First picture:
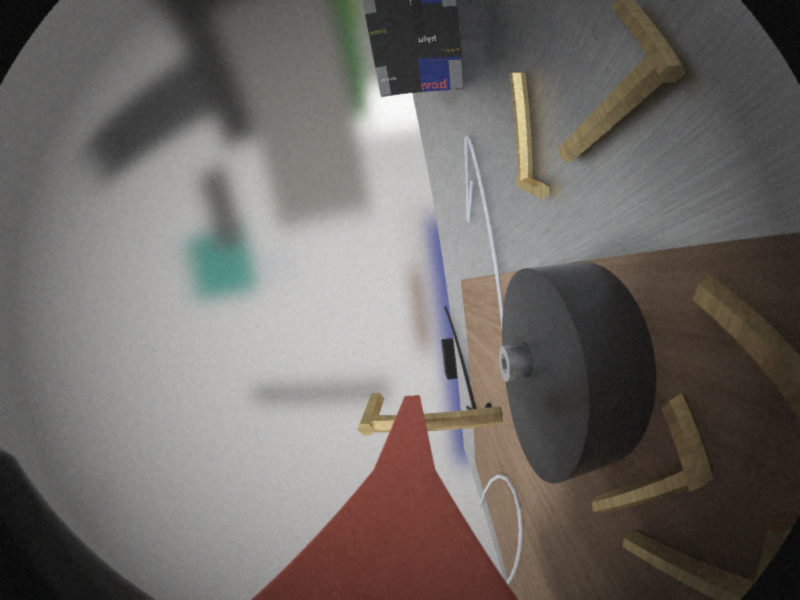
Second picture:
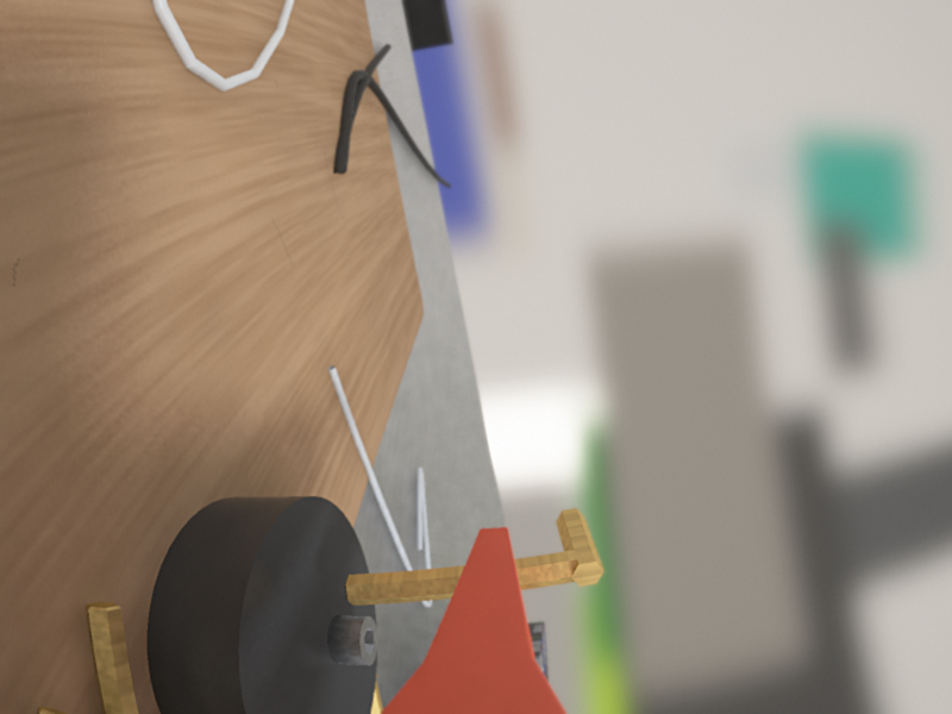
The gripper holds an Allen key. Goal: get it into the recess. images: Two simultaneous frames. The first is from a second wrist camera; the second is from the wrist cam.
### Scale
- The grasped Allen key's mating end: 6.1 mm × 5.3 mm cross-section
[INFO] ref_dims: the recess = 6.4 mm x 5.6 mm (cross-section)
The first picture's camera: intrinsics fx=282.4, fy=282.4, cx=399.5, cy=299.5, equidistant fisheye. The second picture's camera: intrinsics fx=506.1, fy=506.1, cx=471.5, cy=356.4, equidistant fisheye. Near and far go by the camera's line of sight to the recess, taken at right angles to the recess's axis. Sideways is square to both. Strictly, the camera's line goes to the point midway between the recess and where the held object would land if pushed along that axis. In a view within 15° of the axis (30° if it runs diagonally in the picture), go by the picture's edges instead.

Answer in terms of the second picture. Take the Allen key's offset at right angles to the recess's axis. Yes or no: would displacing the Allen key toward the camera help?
No
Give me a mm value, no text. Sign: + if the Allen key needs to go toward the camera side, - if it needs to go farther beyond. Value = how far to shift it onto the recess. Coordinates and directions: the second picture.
-14.3
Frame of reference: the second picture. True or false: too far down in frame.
False
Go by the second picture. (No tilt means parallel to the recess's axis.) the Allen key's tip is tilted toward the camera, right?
yes
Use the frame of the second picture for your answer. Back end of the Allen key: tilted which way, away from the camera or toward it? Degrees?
Away from the camera, 3°
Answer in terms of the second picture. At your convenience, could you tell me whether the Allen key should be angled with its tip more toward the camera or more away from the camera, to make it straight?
Away
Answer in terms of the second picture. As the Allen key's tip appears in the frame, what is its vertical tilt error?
Tip tilted down
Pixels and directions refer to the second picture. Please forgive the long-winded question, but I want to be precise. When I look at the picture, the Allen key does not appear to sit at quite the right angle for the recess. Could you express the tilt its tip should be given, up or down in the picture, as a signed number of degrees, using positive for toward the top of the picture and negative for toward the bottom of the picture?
+4°
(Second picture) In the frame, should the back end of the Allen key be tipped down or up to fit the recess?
down
